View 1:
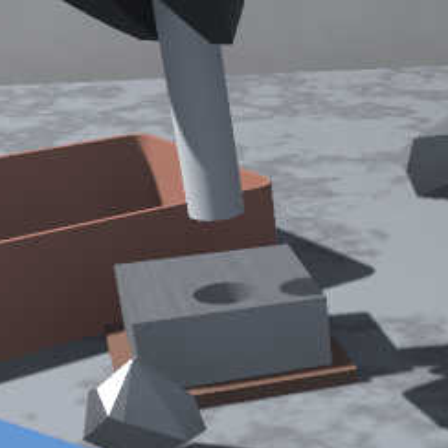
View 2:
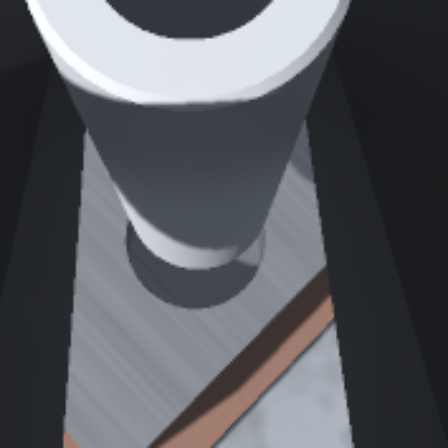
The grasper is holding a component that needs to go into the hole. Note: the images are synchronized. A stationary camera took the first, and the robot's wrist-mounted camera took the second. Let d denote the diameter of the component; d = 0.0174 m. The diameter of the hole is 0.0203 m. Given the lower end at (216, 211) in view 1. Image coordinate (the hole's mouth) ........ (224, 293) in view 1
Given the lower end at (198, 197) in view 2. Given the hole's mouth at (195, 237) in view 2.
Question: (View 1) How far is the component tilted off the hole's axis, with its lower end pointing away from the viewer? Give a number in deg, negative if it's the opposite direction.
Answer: 1

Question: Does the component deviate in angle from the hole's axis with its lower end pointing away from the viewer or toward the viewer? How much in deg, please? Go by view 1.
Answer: away, 1°

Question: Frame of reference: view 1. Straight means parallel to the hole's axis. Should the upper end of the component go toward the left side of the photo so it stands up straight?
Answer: No

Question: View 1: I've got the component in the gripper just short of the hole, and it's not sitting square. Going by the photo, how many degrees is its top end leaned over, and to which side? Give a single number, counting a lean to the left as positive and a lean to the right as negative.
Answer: 2°

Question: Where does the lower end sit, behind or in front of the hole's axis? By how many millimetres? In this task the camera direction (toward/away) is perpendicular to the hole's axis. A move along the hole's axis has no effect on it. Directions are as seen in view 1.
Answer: behind, 0.6 mm
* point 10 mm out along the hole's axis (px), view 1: (221, 264)
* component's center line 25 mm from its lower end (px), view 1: (204, 133)
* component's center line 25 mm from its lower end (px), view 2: (197, 160)
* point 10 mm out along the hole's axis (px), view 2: (196, 226)
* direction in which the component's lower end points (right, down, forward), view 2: [-0.05, 0.25, 0.97]
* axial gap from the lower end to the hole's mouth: 27.4 mm
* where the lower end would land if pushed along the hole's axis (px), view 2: (197, 231)
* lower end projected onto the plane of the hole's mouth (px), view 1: (226, 292)
